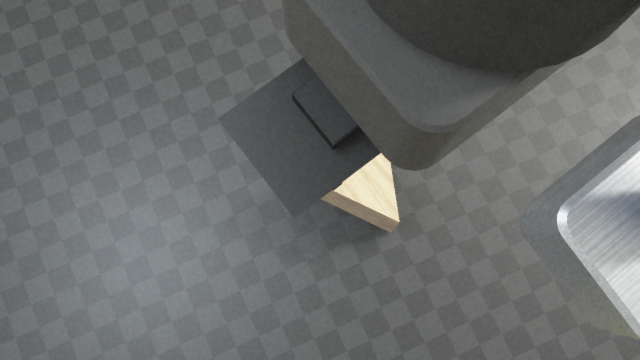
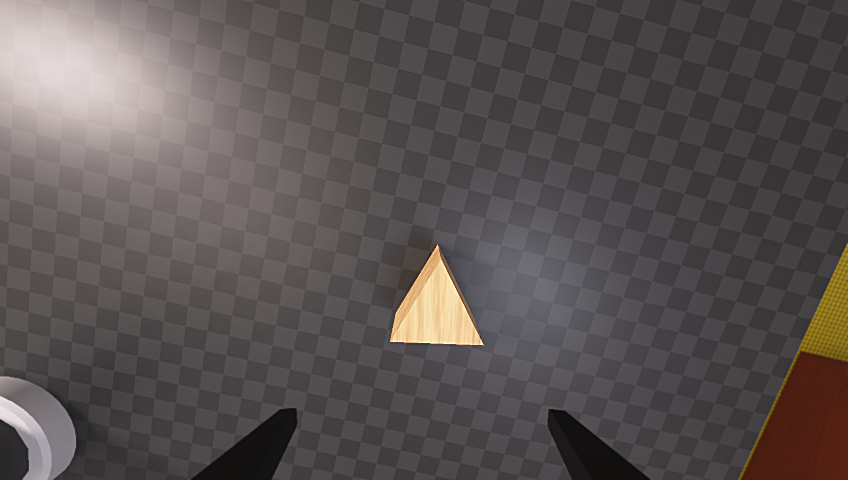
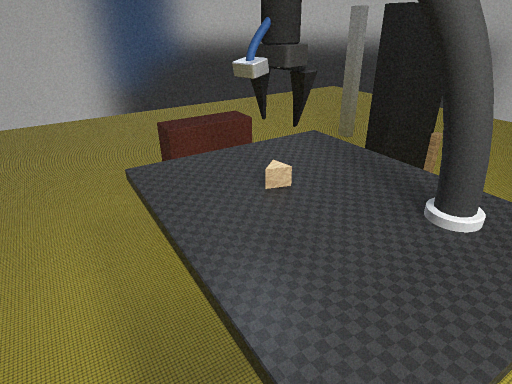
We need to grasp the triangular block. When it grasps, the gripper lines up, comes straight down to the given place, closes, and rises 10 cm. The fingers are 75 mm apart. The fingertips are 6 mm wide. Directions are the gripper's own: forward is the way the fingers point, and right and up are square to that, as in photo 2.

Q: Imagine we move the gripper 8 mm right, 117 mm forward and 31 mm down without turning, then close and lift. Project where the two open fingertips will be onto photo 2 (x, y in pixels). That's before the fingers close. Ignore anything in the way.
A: [377, 337] and [493, 337]

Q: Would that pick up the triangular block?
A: No.
